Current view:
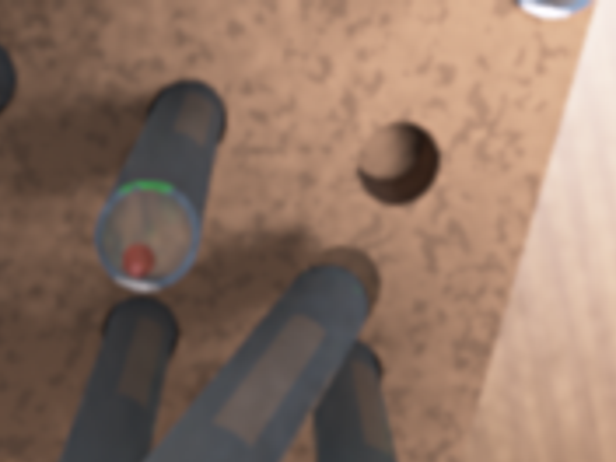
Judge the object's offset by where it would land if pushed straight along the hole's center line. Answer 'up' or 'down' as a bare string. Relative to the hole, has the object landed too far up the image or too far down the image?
down

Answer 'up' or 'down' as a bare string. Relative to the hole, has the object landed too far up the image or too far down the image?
down

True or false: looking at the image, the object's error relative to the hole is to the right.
False

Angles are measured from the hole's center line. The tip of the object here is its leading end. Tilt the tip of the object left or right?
Left

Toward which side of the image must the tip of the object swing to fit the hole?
Left
